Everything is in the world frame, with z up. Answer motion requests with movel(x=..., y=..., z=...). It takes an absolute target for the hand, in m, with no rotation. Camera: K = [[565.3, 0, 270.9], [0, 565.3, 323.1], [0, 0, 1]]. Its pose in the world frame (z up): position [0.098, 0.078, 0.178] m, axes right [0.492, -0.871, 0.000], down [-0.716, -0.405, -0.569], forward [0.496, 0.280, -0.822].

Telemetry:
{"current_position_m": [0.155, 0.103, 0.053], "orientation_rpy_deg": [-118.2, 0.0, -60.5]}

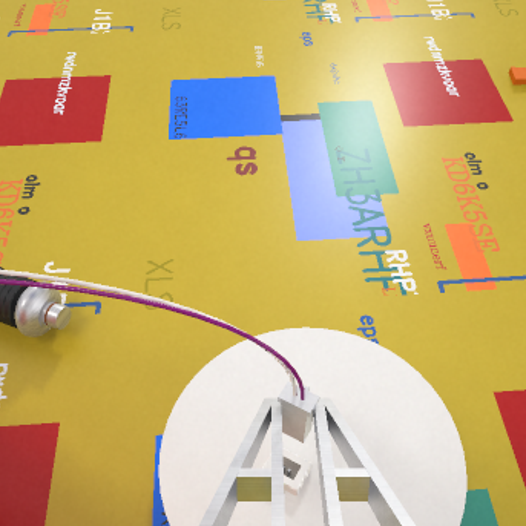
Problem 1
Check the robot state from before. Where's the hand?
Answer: [0.155, 0.103, 0.053]

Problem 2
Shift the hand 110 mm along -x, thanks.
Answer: movel(x=0.045, y=0.103, z=0.053)

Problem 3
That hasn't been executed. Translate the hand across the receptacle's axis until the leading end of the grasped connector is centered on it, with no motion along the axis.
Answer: movel(x=0.155, y=0.105, z=0.053)
